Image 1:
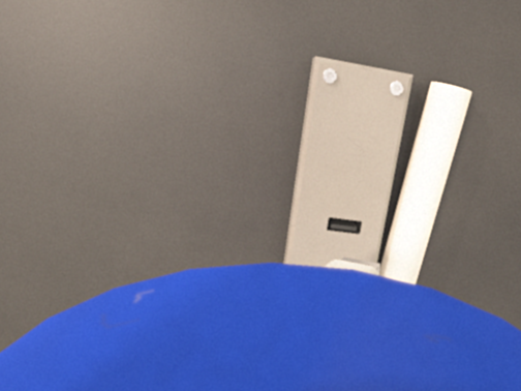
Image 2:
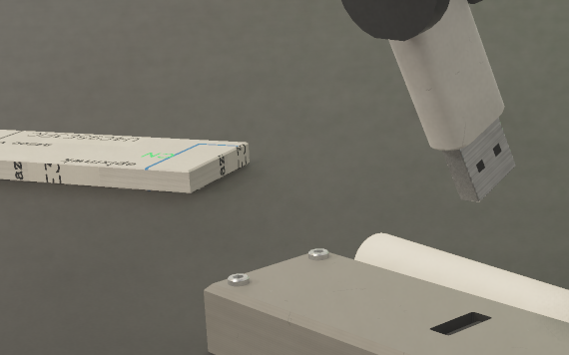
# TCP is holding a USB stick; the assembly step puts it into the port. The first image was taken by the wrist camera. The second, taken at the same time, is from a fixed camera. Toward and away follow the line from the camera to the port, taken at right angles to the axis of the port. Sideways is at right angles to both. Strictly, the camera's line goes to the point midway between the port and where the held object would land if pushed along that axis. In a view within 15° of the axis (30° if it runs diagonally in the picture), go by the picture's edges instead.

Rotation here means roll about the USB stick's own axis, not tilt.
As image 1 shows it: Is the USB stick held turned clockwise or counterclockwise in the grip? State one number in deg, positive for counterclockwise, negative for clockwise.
-8
